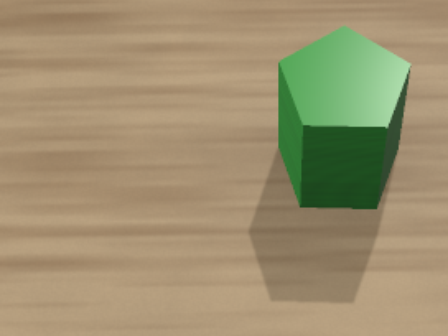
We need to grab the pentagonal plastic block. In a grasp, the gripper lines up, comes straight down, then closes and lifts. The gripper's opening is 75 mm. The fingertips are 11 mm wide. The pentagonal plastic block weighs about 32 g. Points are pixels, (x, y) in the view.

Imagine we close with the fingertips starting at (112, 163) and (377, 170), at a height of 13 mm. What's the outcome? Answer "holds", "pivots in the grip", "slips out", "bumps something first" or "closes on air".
bumps something first
